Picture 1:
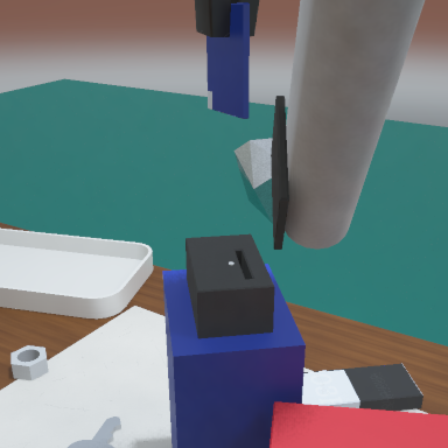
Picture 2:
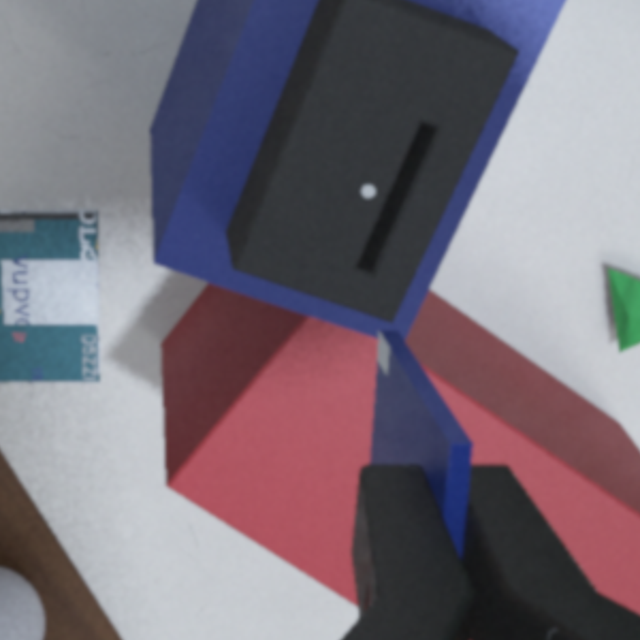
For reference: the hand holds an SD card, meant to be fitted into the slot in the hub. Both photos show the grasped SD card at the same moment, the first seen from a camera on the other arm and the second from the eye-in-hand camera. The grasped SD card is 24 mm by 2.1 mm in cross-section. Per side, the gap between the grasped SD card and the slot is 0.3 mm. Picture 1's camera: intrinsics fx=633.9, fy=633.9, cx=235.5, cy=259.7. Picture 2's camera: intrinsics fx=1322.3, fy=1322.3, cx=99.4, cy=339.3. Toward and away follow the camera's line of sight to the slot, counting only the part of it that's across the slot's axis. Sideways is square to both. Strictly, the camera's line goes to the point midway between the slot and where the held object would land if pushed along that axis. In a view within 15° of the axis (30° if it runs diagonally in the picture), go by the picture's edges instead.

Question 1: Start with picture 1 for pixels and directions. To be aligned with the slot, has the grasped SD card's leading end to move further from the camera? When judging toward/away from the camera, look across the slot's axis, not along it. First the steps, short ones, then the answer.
Picture 1: leading end at (227,113), slot at (243,263)
Picture 2: leading end at (380,429), slot at (396,200)
Let g be the gap along the axis, d the offset away from picture 1's camera, and s the offset to the right in picture 1
s ≈ -5.7 mm
In picture 1 it looks 46.9 mm out along the axis: 0.9 g + 0.44 d + 0.01 s = 46.9
In picture 2 it looks -14.8 mm across the axis (right is positive): 0.88 d + 0.47 s = -14.8
Solving: g = 58.9 mm, d = -13.8 mm
=> Yes

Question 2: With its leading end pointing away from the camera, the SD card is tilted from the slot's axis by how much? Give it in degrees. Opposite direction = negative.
-4

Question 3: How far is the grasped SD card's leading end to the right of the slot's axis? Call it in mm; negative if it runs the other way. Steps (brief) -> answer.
Leading end at (227,113), slot at (243,263)
Gap along the axis ≈ 59.2 mm
Pushed straight in, it lands at (227,280)
Its miss has a component of 15.6 px to the left
Scale that way ≈ 2.74 px/mm
Offset = 15.6 / 2.74 = 5.7 mm
=> -5.7

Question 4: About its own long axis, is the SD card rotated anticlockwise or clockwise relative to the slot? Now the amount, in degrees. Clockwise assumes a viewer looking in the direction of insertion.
Anticlockwise, 19 deg
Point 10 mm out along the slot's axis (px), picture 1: (243,238)
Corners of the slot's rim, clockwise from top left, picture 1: (234,249), (241,249), (253,278), (245,278)
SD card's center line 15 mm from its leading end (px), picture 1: (227,63)
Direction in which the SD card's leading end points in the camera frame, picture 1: [0.00, 0.93, 0.37]
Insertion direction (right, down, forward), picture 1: [0.00, 0.90, 0.44]
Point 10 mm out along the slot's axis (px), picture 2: (408,220)
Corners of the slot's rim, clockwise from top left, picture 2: (421,122), (438,128), (372,274), (356,269)
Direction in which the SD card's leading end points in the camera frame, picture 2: [0.00, -0.32, 0.95]
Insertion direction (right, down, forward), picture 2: [0.03, -0.39, 0.92]
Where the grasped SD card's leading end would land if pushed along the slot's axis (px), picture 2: (317,257)

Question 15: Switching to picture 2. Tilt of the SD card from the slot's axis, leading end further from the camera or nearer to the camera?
Further
